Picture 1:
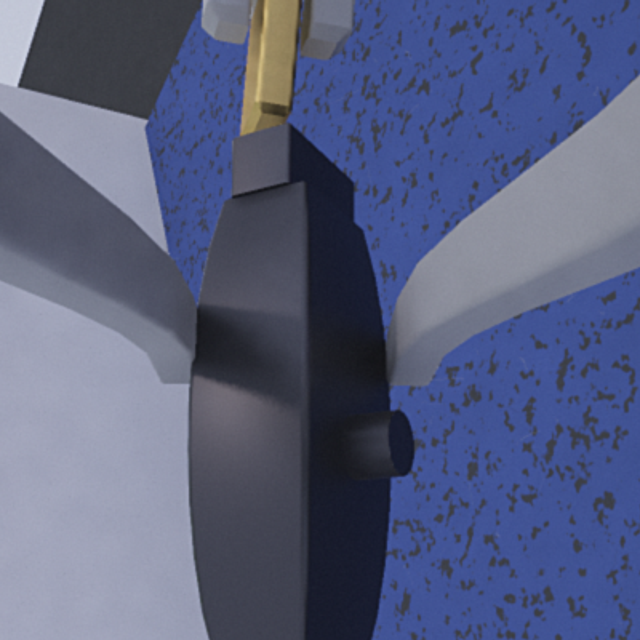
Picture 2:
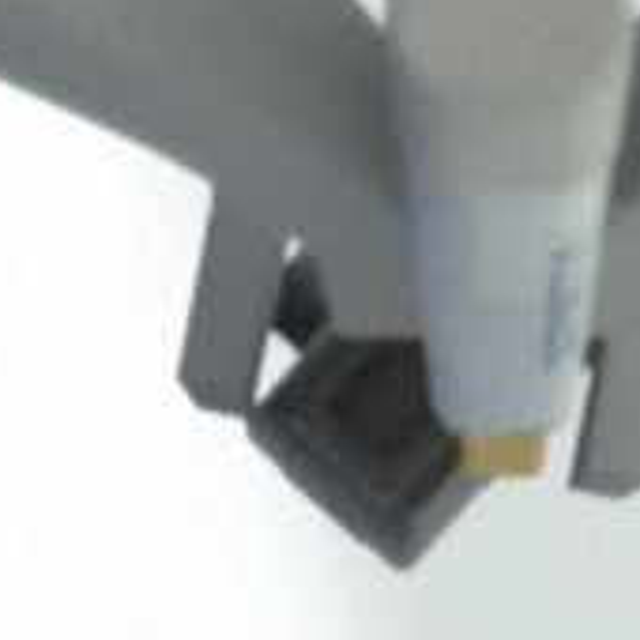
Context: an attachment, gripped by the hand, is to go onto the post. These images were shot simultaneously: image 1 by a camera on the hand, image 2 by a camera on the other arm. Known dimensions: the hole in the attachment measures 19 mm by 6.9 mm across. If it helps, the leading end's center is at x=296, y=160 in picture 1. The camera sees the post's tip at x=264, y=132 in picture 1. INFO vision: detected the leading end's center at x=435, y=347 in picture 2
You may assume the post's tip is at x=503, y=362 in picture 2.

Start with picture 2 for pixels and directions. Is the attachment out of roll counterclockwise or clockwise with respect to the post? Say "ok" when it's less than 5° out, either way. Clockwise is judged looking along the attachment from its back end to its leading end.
counterclockwise
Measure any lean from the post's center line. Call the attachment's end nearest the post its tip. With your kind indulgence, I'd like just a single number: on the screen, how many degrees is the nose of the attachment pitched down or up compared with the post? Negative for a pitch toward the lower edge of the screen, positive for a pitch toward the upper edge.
-8.7°
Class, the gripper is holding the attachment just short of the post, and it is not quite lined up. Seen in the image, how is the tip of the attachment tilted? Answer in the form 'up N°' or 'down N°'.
down 8.7°
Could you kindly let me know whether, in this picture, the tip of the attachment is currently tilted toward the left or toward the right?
The tip is tilted toward the right.
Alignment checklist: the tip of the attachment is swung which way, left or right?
right
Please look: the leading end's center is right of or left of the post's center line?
left
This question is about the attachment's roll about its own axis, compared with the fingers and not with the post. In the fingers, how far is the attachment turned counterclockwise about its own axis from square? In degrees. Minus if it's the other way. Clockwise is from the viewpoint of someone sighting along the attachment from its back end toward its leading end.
29.4
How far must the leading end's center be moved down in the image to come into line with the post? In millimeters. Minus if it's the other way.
2.3
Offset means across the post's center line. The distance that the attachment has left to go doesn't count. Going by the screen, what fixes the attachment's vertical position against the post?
Bring it lower
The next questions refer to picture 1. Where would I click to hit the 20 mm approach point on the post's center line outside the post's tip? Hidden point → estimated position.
x=253, y=255
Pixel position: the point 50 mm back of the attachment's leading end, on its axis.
x=294, y=468
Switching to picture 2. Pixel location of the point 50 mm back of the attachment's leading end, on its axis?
x=421, y=398
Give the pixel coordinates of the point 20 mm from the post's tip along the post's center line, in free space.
x=503, y=421
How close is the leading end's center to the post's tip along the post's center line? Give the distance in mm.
4.5 mm
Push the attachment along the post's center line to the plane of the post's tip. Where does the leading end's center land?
x=433, y=331
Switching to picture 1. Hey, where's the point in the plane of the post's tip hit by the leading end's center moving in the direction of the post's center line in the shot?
x=298, y=132
